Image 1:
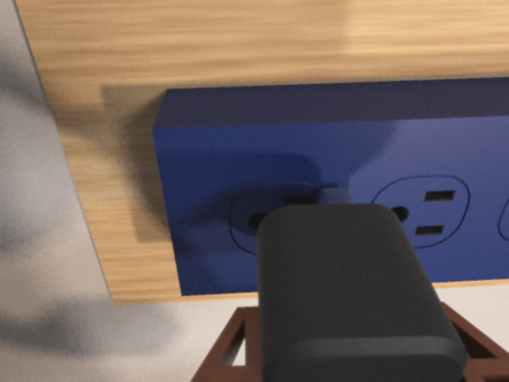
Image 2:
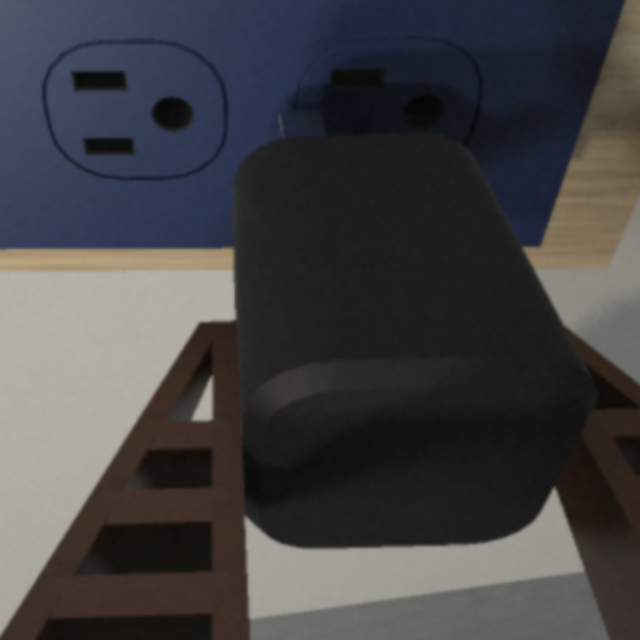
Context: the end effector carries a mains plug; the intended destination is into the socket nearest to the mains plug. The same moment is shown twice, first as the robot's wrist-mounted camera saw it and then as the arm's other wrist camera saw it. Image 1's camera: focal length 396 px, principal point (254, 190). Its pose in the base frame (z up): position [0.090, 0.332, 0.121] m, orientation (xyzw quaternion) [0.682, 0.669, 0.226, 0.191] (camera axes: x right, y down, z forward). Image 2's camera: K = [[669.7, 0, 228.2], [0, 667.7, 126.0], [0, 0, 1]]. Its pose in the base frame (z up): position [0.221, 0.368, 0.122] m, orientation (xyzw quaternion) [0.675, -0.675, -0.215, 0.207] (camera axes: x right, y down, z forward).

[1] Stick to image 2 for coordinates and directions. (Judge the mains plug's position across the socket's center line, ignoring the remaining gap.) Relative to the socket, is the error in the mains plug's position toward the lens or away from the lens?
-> Away from the lens
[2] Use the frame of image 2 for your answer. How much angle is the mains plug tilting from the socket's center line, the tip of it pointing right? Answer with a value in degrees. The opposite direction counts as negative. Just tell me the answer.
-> -1.8
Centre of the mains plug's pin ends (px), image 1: (313, 208)
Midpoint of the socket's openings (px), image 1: (280, 221)
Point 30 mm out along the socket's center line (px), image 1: (294, 304)
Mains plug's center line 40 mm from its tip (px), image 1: (342, 332)
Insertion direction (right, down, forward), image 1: [-0.05, -0.56, 0.83]
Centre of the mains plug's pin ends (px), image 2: (329, 145)
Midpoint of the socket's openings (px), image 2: (386, 112)
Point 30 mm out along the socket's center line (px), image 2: (430, 246)
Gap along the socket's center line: 2 mm
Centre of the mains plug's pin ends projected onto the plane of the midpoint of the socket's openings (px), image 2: (327, 139)
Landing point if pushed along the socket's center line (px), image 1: (312, 205)
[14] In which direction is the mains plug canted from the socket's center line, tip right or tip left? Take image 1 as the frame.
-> Right
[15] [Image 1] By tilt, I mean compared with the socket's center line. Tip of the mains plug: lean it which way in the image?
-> Left
